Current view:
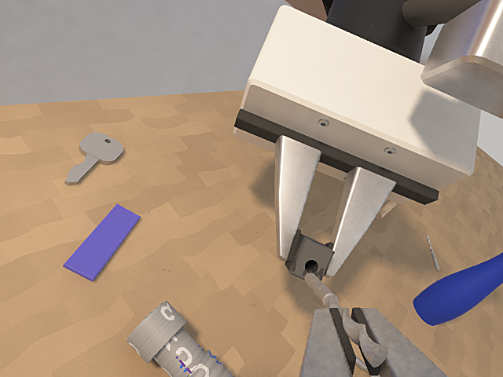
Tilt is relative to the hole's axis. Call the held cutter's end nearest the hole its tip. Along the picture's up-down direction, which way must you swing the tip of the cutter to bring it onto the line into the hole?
Upward

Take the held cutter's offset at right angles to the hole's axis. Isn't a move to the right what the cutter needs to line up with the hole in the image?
Yes
